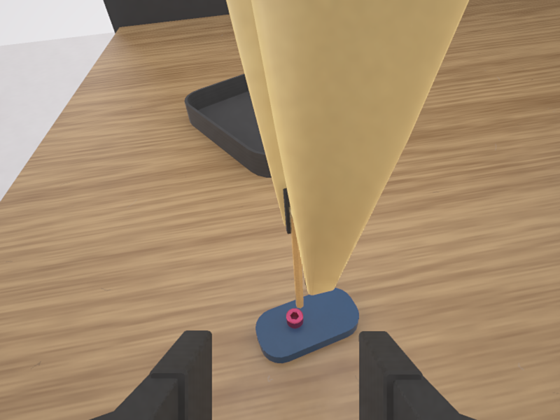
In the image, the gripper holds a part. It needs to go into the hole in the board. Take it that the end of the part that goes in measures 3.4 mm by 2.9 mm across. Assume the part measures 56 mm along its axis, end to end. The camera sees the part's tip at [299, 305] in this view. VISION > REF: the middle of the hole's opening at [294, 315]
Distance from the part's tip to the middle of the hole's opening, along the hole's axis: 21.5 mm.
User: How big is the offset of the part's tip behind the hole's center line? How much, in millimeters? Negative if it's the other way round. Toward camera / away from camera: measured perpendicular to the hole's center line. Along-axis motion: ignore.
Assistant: -8.1
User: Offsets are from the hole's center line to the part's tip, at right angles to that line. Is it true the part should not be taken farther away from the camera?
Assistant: No
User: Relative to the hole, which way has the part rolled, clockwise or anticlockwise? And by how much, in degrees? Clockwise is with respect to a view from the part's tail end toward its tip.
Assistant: Unclear from this view: somewhere between 22° clockwise and 16° anticlockwise. I'd look again from closer, or from another side.
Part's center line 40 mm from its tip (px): [296, 241]
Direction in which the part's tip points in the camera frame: [0.07, 0.74, 0.67]
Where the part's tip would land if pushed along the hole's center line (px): [301, 330]
